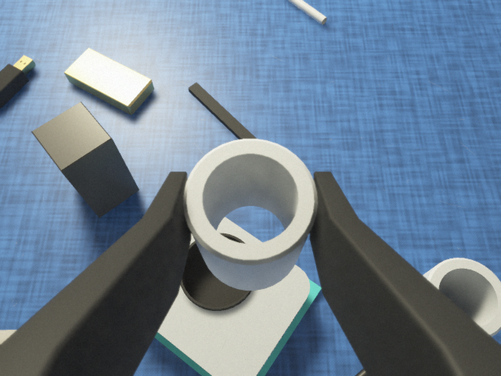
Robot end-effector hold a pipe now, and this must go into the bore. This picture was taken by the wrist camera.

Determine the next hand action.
Swing the pipe's tail end 4 degrees up in the image, pivoting on its bottom. Move the pipe 0.0171 m left and 0.0065 m up in the image. Then guide it straight in.
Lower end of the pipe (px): (250, 239)
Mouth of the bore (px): (217, 269)
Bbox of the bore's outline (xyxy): [181, 235, 254, 306]
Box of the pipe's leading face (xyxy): [200, 192, 300, 290]
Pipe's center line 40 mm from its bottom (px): (250, 204)
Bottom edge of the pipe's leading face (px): (250, 290)
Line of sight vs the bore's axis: 16 degrees
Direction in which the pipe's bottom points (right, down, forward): [0.00, 0.37, 0.93]
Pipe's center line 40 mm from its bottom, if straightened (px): (250, 194)
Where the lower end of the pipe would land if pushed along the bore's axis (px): (250, 282)
